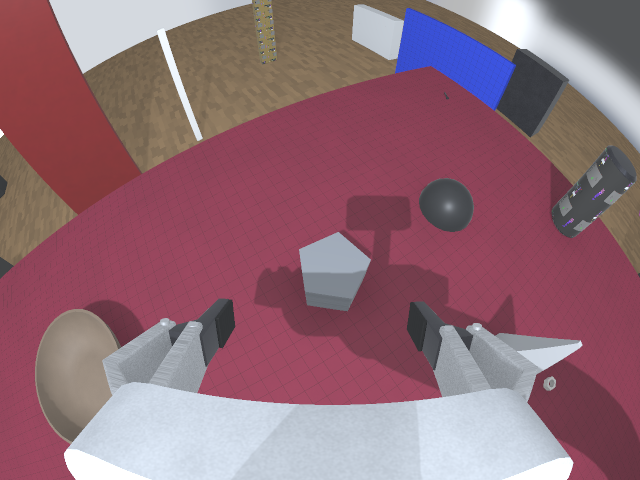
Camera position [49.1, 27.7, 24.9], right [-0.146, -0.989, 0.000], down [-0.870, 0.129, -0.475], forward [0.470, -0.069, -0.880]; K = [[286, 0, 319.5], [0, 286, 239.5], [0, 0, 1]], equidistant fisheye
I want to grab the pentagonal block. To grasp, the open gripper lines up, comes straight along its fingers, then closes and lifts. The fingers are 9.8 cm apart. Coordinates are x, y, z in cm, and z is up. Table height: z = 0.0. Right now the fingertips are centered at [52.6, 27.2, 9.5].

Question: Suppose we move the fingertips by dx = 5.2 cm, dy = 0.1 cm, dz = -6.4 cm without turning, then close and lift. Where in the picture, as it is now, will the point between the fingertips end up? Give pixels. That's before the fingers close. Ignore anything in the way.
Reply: [310, 273]

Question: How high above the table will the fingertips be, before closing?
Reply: 3.1 cm

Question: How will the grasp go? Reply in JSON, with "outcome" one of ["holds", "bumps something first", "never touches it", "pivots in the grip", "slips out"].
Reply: {"outcome": "holds"}

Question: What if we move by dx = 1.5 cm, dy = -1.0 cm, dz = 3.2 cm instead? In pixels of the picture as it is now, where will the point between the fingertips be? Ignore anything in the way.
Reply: [338, 267]

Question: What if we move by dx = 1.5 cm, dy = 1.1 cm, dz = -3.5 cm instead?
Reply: [301, 310]

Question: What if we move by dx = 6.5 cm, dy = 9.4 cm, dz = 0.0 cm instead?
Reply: [170, 236]

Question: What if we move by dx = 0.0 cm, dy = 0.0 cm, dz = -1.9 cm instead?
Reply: [321, 323]

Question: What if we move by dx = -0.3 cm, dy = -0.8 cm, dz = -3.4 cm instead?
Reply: [334, 330]

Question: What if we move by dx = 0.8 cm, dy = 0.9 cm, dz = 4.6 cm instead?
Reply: [296, 275]

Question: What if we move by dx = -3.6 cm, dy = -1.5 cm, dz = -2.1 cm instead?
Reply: [355, 377]

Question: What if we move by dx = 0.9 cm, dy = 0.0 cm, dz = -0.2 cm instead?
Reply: [318, 302]
